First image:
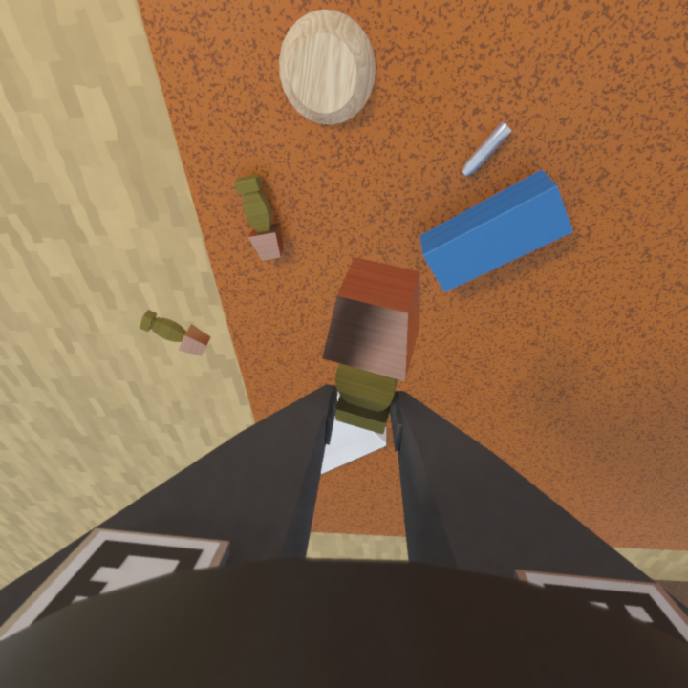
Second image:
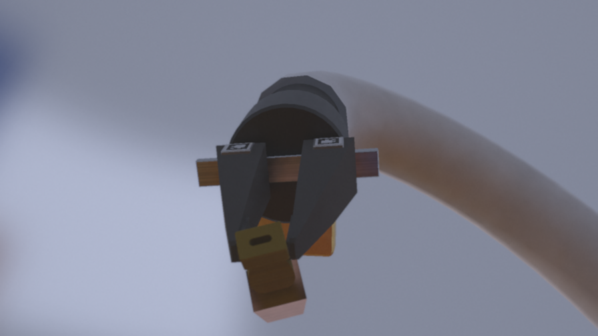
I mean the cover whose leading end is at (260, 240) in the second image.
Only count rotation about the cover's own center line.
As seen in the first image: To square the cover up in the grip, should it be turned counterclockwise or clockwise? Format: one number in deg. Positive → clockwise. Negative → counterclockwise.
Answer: -13
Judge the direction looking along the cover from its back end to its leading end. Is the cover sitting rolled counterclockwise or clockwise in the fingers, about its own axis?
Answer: Clockwise
